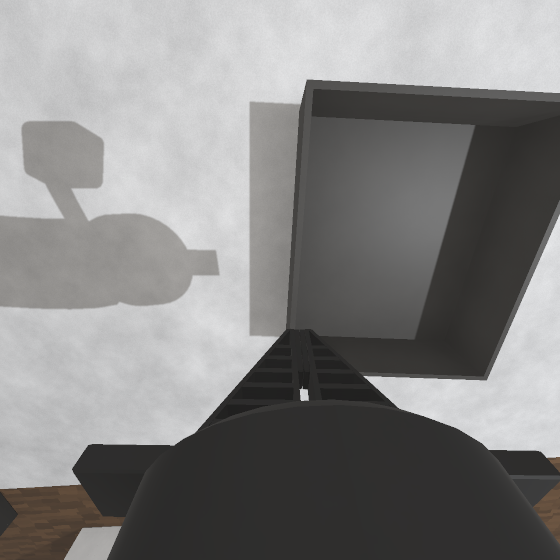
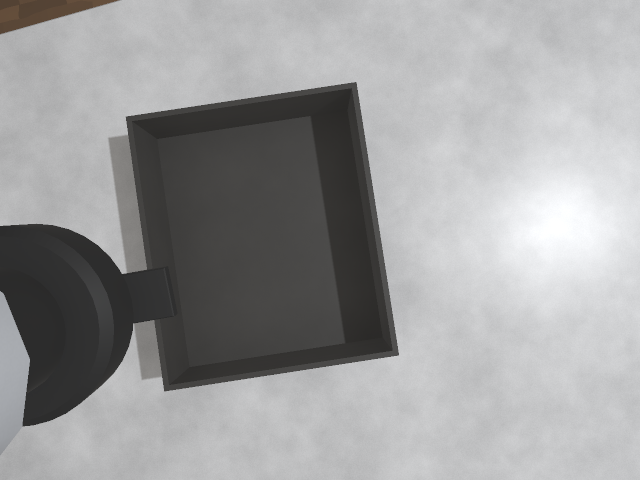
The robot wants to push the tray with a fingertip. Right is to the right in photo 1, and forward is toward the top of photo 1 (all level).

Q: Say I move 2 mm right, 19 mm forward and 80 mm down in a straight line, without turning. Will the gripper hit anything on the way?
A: Yes.
